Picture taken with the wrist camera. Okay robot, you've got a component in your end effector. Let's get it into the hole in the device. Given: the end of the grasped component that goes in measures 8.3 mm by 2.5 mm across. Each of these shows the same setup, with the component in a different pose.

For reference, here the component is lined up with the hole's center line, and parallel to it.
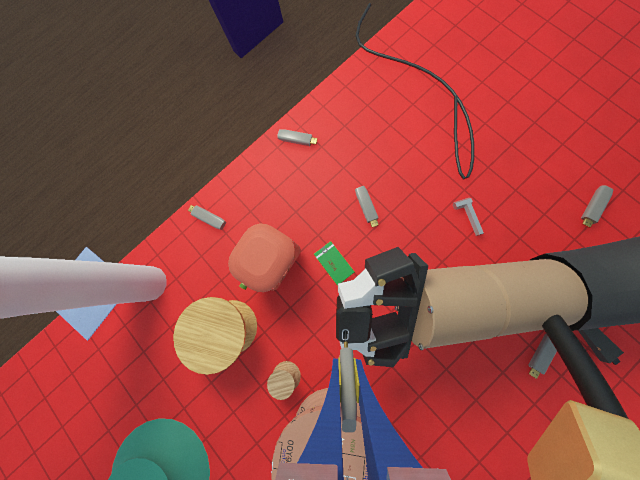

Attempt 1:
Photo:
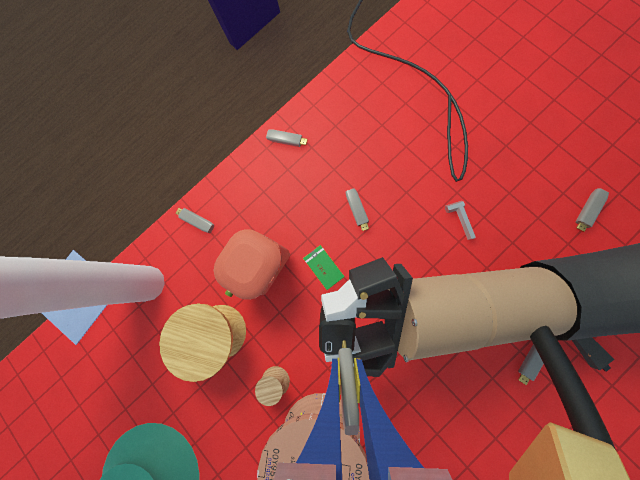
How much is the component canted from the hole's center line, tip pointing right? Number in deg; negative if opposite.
-3
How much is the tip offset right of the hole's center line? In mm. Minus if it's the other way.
10.3
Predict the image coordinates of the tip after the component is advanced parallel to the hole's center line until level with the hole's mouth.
(343, 340)
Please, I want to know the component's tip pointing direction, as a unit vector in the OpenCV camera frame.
[-0.03, -0.55, 0.83]

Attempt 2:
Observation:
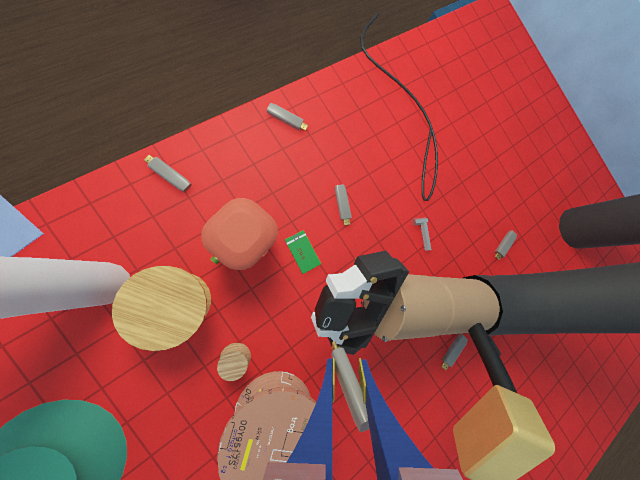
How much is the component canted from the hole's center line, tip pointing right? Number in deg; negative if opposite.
-10
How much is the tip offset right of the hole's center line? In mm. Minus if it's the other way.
1.7
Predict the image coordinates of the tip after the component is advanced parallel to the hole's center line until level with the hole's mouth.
(328, 318)
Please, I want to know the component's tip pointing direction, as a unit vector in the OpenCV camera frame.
[-0.33, -0.53, 0.78]

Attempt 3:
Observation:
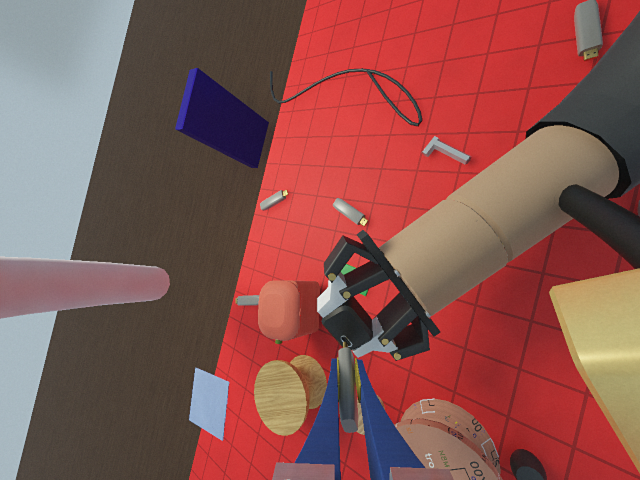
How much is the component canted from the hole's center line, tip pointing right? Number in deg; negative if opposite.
-6
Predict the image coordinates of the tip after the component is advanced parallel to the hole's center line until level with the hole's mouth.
(346, 342)
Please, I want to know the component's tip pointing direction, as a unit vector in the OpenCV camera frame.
[0.03, -0.45, 0.89]

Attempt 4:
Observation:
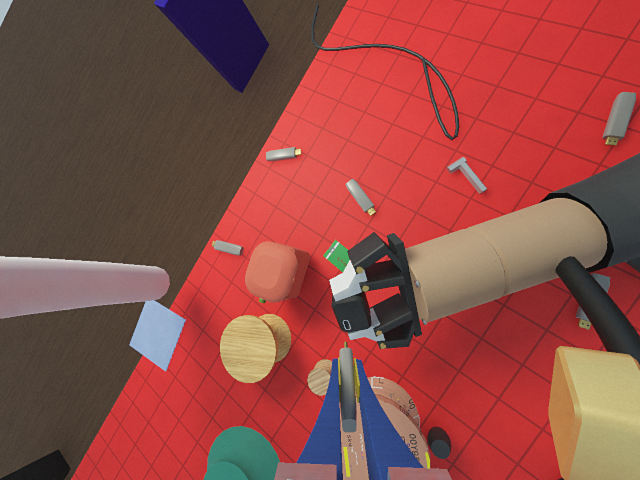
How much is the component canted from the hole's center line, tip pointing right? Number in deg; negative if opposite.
-3
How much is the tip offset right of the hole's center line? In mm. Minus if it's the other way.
-0.4
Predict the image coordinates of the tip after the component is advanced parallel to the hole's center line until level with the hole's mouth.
(346, 322)
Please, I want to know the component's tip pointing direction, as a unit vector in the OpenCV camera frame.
[0.03, -0.45, 0.89]

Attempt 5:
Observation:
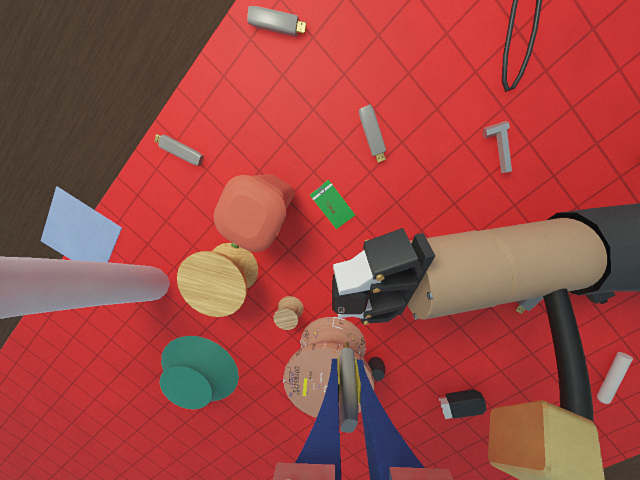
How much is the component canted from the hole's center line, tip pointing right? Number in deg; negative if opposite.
-1
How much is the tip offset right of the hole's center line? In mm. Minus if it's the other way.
3.0
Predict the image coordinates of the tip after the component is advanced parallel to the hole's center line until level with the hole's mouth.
(345, 312)
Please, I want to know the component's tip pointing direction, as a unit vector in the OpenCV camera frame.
[0.03, -0.45, 0.89]
